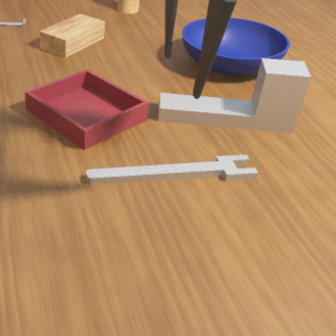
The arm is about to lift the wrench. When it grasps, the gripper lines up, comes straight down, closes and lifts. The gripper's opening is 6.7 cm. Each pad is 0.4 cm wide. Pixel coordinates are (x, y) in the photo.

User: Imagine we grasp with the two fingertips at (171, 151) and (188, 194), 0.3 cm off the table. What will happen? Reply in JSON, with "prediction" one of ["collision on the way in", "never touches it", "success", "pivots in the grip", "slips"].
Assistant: {"prediction": "success"}
